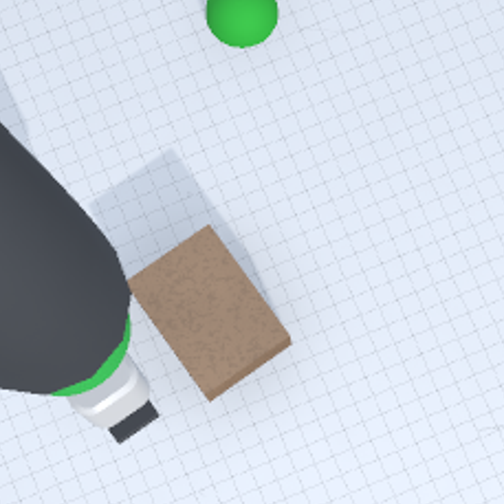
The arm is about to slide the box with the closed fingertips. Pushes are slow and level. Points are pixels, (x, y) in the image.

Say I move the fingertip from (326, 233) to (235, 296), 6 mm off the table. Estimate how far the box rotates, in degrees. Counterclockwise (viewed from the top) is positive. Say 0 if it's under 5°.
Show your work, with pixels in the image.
In the image, it goes mostly left.
The center of mass is at (209, 313).
The push's line passes through the center of mass.
Pushing left, through the center of mass, slides it with almost no turn.
Answer: 0
